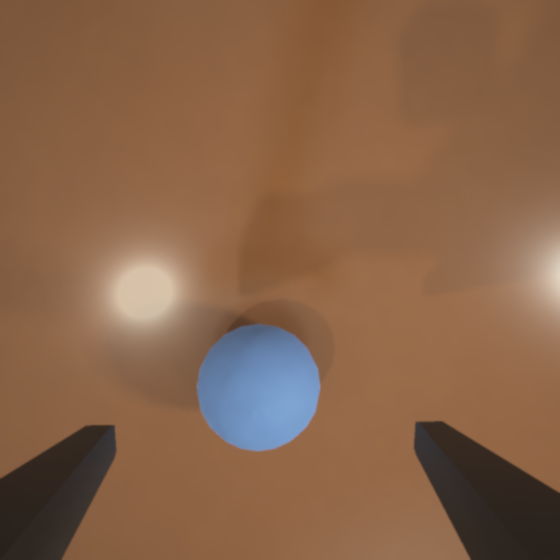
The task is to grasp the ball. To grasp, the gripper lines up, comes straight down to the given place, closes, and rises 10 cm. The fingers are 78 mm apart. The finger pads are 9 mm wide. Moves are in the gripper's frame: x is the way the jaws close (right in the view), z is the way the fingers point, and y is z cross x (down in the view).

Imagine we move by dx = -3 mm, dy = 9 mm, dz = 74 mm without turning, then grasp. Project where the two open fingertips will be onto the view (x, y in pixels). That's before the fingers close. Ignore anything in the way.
[169, 362] and [347, 361]

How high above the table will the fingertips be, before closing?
23 mm

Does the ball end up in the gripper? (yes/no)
yes

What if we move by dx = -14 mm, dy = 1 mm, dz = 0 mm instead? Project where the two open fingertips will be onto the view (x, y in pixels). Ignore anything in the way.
[59, 443] and [361, 439]

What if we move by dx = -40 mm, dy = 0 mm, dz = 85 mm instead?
[93, 336] and [264, 335]

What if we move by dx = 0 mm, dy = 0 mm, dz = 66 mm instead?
[172, 349] and [359, 348]

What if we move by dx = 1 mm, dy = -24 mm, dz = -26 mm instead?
[64, 396] and [474, 392]

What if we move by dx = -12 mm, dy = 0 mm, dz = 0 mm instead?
[69, 438] and [370, 435]

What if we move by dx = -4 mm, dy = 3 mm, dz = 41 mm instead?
[146, 384] and [364, 382]

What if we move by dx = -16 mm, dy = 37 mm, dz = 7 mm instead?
[77, 541] and [346, 536]
